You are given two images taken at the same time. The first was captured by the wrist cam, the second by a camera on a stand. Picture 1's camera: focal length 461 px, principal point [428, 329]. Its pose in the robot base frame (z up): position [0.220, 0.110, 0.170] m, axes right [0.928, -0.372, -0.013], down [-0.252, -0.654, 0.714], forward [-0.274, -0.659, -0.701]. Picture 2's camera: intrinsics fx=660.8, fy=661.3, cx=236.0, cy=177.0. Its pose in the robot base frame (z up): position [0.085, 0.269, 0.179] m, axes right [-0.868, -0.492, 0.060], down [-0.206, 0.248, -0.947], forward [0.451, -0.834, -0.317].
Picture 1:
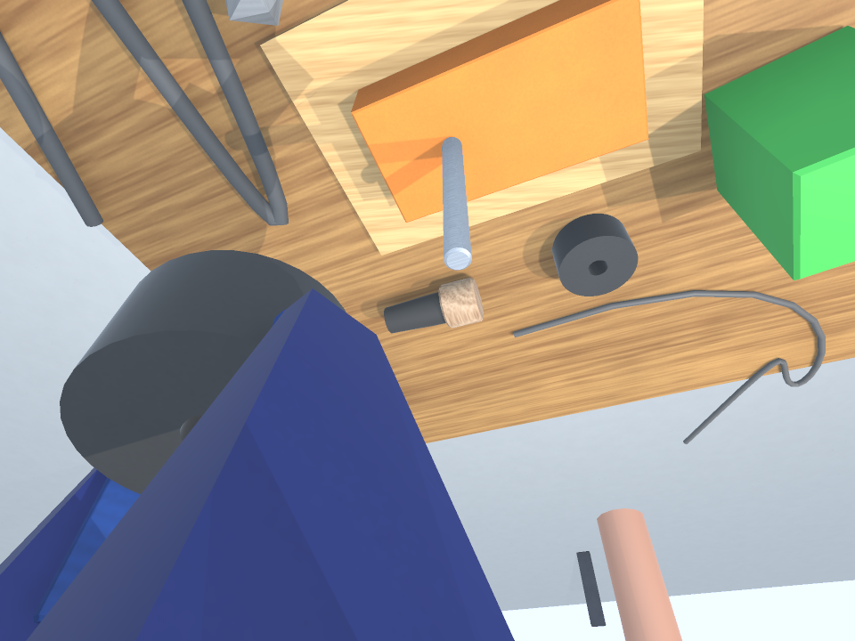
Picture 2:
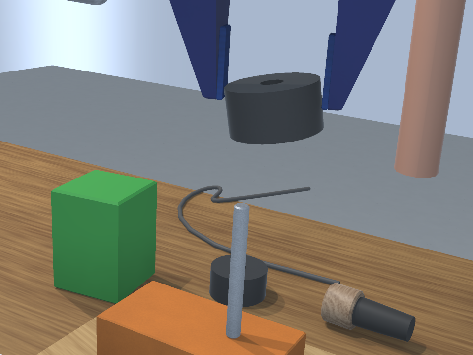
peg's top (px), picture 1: [457, 260]
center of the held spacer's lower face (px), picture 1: [247, 346]
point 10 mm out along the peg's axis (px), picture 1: [459, 289]
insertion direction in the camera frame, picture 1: [0.01, -0.71, 0.70]
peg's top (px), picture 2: [241, 205]
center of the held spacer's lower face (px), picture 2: [276, 131]
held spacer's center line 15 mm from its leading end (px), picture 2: [272, 86]
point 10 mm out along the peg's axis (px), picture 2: [243, 181]
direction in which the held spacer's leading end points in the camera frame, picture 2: [0.11, 0.94, 0.31]
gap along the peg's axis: 40.2 mm
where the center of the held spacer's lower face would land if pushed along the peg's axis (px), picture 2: [267, 241]
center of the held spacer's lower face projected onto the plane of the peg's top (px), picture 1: [303, 202]
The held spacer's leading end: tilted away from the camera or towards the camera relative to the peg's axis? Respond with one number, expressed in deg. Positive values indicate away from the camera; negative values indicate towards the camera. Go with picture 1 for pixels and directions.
+9
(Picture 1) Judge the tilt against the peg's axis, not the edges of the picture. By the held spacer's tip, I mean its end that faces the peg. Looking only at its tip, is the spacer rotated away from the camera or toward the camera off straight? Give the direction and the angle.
Away from the camera, 9°
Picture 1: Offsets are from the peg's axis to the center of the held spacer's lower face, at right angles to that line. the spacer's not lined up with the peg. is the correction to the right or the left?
to the right
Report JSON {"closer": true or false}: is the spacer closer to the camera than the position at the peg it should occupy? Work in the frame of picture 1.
{"closer": true}
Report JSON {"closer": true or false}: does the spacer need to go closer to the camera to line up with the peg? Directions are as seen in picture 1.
{"closer": false}
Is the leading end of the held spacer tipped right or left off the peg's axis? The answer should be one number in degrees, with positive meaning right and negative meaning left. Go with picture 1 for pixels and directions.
-5
